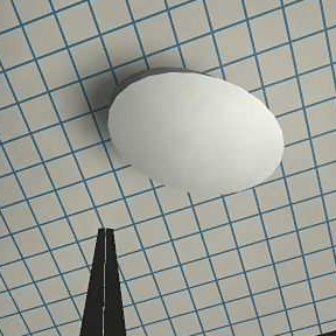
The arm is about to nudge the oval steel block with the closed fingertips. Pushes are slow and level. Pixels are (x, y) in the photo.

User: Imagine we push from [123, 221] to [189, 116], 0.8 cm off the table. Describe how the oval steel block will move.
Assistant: It slides along with almost no turn.

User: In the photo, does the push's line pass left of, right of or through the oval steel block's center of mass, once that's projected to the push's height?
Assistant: Through it

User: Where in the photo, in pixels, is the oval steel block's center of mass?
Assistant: [188, 127]

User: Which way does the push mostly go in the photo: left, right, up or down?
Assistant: up
